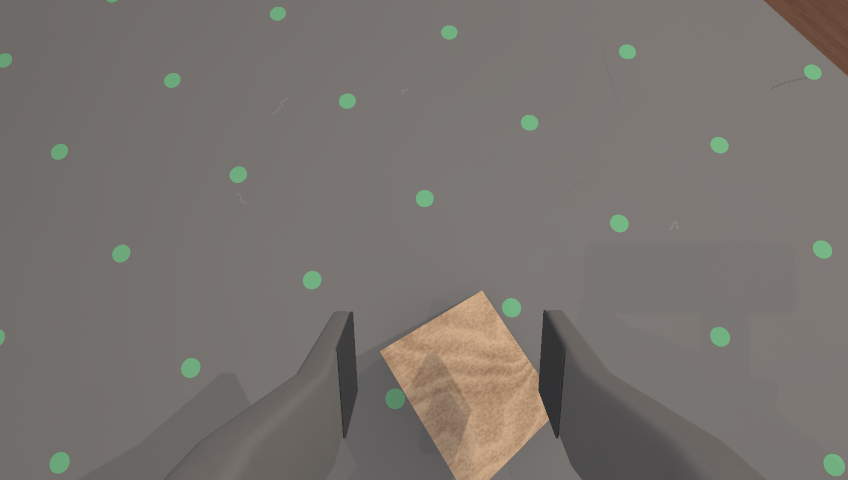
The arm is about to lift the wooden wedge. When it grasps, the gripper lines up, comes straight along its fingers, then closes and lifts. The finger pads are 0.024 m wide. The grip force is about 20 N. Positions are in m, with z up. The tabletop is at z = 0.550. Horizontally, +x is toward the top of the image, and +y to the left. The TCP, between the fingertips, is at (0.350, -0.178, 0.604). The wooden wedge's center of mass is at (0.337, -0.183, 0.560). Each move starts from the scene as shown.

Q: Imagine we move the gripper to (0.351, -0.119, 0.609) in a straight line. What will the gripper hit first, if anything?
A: Nothing

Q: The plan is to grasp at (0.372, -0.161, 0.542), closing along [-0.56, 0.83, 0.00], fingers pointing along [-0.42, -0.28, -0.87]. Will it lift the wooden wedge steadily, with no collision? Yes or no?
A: No

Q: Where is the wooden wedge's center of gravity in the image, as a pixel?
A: (460, 389)
